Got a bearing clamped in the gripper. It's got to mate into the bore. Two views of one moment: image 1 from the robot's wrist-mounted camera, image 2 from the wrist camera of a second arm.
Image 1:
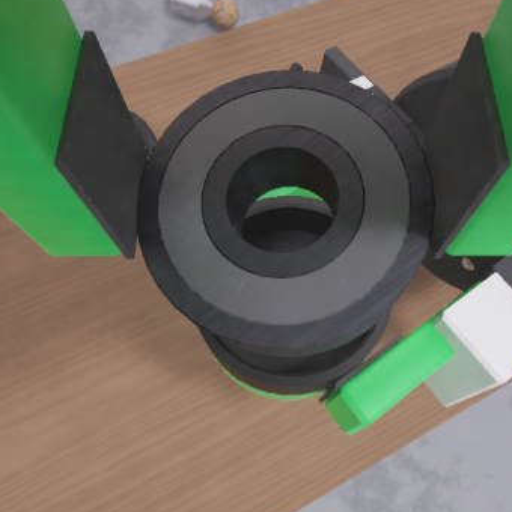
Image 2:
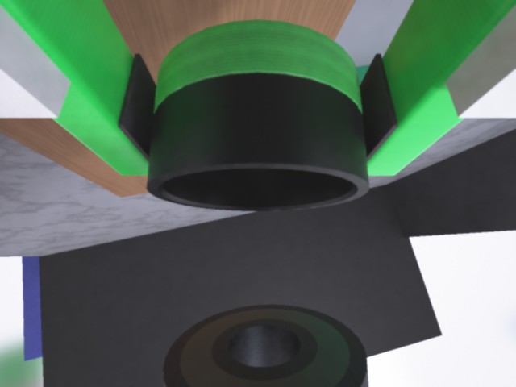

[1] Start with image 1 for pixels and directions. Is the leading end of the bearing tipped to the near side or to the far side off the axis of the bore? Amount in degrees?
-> 8° to the far side
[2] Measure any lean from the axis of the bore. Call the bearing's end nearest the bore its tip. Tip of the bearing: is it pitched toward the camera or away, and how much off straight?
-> Away, 8°
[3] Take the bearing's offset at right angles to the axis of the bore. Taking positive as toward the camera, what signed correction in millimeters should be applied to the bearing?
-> -3.1 mm
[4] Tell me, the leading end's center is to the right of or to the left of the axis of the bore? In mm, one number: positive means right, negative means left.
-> -1.5
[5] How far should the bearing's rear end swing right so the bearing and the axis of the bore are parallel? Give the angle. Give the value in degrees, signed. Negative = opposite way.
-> 5
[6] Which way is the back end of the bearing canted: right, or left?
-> It's canted left.
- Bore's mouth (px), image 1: (292,283)
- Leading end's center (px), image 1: (288,230)
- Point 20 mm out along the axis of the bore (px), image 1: (296,245)
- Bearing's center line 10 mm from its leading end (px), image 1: (283,207)
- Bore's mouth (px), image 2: (258,197)
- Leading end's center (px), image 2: (264,343)
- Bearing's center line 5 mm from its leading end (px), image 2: (265,367)
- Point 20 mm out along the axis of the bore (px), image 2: (258,289)
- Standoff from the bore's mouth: 31.6 mm
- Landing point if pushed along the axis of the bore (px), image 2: (263,199)
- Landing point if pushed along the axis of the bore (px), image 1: (284,295)
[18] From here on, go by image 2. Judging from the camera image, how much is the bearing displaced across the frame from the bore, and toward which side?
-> 1.3 mm toward the right
